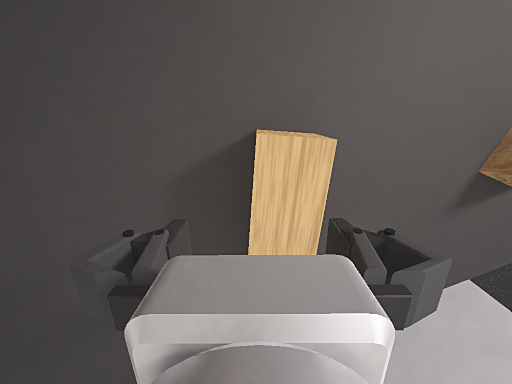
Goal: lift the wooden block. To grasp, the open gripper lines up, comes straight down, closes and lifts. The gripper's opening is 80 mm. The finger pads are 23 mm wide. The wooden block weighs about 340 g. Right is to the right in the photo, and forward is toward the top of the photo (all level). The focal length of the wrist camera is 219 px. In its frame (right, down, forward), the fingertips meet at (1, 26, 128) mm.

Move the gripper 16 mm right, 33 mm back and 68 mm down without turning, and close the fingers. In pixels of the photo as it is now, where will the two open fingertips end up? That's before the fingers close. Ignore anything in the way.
(231, 230) and (318, 230)

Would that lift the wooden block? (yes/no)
yes
